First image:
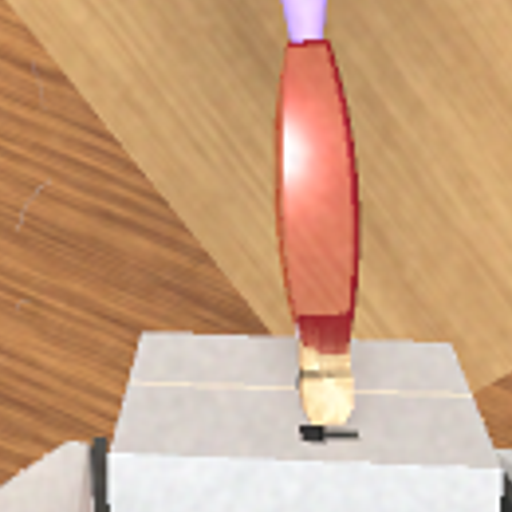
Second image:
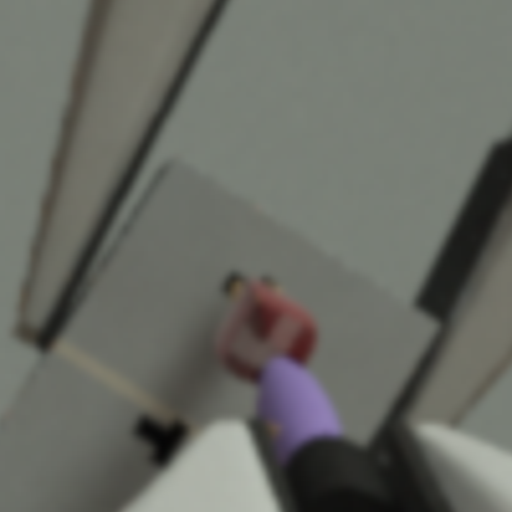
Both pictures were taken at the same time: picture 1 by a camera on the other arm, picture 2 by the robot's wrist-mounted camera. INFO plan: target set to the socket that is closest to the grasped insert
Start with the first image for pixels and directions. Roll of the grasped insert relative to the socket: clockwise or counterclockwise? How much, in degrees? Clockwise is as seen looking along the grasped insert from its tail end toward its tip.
Hard to tell from this view: somewhere between 11° clockwise and 18° counterclockwise. A closer look or another angle would help.
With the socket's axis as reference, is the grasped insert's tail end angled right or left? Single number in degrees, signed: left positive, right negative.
6
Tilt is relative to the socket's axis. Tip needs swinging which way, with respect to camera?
Away from the camera.
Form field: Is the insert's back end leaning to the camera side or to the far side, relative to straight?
The back end leans 12° to the far side.
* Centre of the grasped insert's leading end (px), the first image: [328, 423]
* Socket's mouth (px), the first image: [329, 434]
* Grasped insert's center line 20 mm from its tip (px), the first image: [313, 161]
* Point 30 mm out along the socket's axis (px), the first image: [346, 40]
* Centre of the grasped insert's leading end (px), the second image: [249, 293]
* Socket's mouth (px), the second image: [247, 293]
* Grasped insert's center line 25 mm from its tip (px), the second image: [273, 360]
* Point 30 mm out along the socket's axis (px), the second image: [292, 287]
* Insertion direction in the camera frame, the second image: [-0.05, 0.07, 1.00]
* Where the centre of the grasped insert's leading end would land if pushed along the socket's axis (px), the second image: [248, 294]
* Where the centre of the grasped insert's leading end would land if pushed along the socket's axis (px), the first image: [328, 434]
